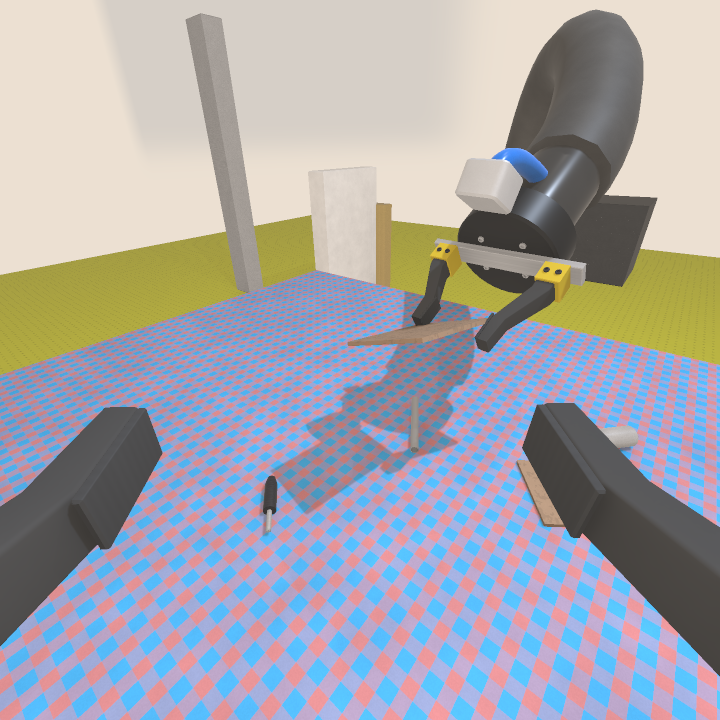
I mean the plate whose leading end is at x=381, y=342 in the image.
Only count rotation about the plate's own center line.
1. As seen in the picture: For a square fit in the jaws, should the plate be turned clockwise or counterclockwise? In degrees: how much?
20.8° clockwise
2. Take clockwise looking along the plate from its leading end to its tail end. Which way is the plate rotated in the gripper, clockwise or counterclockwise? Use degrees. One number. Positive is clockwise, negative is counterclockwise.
-20.8
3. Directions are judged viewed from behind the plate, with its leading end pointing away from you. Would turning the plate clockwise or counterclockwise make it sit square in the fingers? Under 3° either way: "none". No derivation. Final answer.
Counterclockwise
